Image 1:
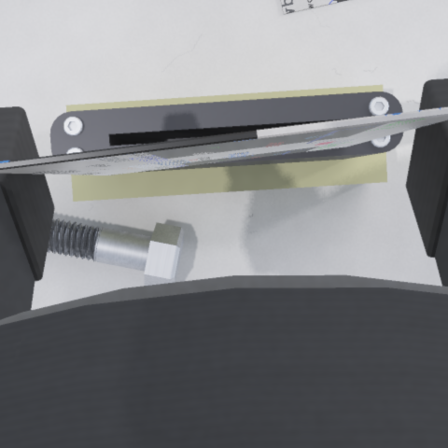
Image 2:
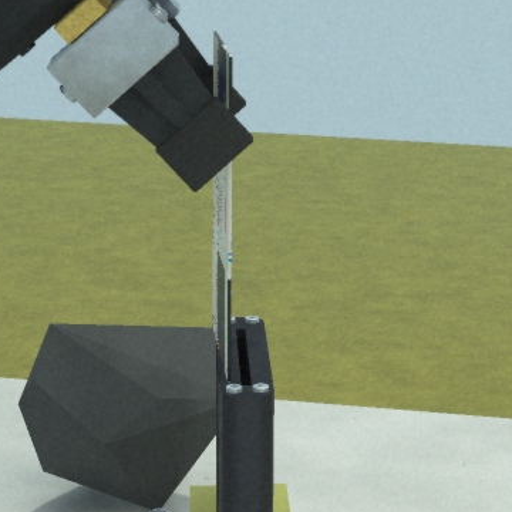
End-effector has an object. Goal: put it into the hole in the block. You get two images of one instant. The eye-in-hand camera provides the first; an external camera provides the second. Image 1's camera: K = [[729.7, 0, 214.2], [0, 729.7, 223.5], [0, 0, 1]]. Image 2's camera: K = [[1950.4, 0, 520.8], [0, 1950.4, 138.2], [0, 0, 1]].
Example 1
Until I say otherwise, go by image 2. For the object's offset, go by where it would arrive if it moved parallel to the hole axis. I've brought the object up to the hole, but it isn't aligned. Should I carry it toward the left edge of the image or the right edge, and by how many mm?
The right edge, 6.0 mm
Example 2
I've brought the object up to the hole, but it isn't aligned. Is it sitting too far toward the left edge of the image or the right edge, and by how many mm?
The left edge, 6.0 mm
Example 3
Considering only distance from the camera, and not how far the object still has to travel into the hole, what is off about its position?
It is too far from the camera
